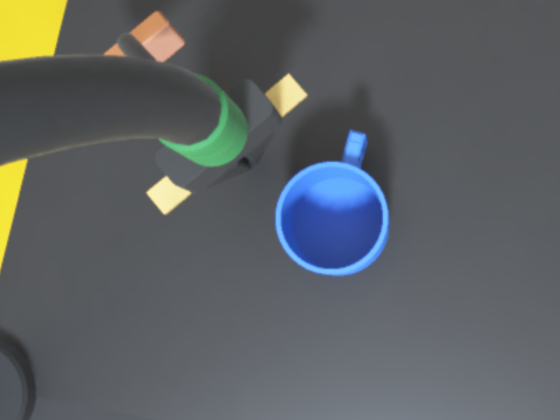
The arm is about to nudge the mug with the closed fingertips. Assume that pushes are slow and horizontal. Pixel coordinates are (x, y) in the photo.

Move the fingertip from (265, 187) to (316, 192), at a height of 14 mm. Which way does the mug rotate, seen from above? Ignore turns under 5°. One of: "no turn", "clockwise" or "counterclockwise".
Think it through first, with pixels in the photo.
In the photo, it goes mostly right.
The center of mass is at (338, 214).
The push's line passes above the center of mass.
Pushing right, above the center of mass, turns it clockwise.
Answer: clockwise
